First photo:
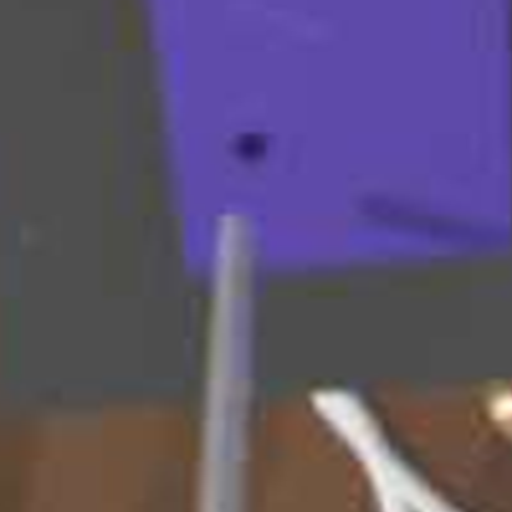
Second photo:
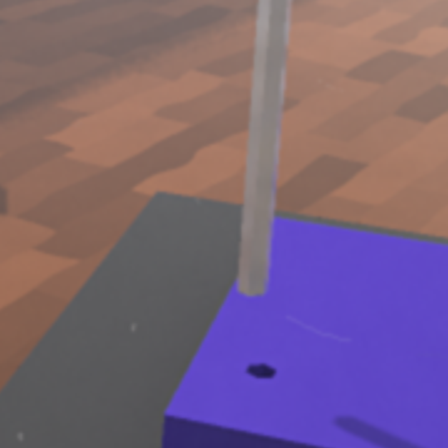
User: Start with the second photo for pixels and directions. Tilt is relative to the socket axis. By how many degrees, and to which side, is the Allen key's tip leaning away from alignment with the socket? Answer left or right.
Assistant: 2 degrees, right
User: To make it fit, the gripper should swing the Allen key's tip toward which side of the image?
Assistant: Left
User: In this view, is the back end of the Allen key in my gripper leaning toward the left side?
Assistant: Yes
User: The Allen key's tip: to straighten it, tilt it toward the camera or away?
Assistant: Away, by 2°.
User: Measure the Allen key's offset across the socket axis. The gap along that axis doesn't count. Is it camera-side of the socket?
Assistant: Yes.
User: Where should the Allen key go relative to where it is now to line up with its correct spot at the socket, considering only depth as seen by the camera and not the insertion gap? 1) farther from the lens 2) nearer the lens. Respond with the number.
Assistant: 1
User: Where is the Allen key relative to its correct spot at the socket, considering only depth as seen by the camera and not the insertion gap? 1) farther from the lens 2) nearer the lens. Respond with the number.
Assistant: 2
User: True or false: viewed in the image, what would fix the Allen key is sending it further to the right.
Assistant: True
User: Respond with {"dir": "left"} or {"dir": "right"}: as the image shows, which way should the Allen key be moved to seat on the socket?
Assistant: {"dir": "right"}
